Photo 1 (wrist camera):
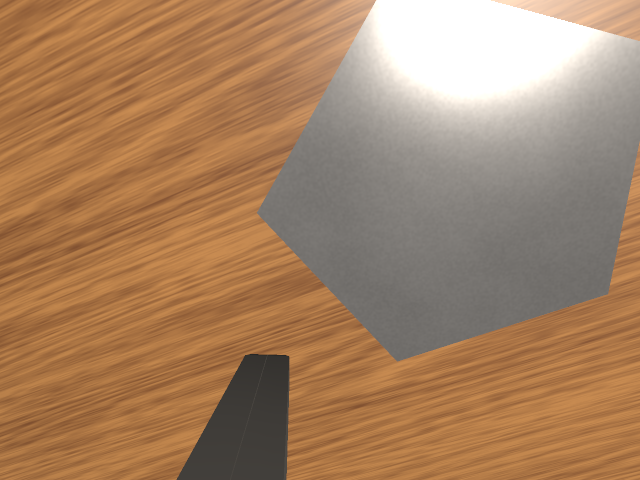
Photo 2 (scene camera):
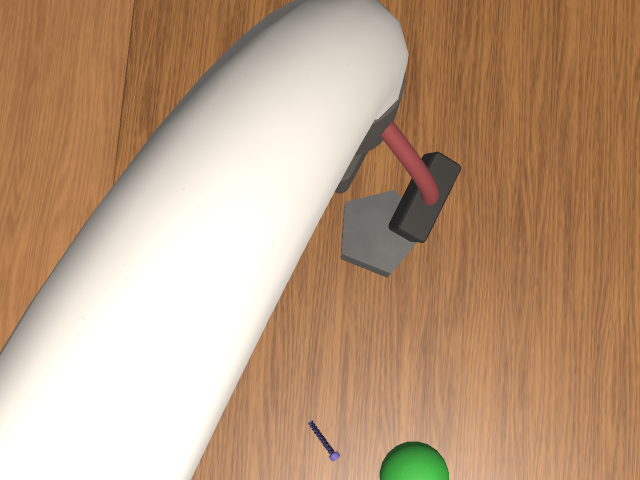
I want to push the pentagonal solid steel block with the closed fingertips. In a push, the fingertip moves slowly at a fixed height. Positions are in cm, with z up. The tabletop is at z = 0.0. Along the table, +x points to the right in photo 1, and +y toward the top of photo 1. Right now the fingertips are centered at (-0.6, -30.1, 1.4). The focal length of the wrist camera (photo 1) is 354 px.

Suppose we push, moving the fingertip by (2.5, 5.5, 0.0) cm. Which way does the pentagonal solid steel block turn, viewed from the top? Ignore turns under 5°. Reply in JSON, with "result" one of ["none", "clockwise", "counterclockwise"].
{"result": "clockwise"}

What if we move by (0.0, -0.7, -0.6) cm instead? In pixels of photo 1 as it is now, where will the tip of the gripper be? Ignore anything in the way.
(271, 367)
